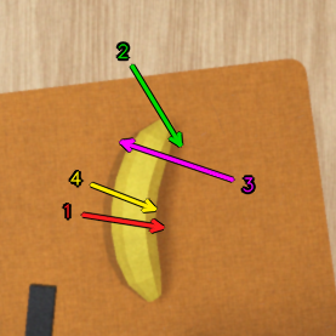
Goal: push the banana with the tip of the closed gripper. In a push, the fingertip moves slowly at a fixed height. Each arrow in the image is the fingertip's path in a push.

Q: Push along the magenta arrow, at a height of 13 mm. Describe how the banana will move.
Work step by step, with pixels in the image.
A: The push goes from (232, 179) to (122, 142).
In the image, it goes mostly left.
The center of mass is at (140, 208).
The push's line passes above the center of mass.
Pushing left, above the center of mass, turns it counterclockwise.
Answer: It slides, and turns counterclockwise by about 30° (seen from above).
